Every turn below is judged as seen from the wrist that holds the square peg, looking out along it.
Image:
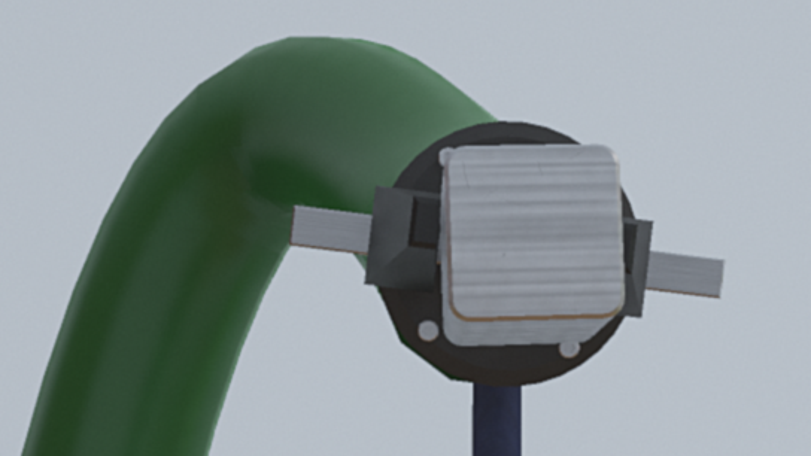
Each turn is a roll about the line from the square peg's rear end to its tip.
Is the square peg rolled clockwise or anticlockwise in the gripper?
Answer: clockwise

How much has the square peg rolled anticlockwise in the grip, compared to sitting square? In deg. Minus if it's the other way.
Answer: -8.5
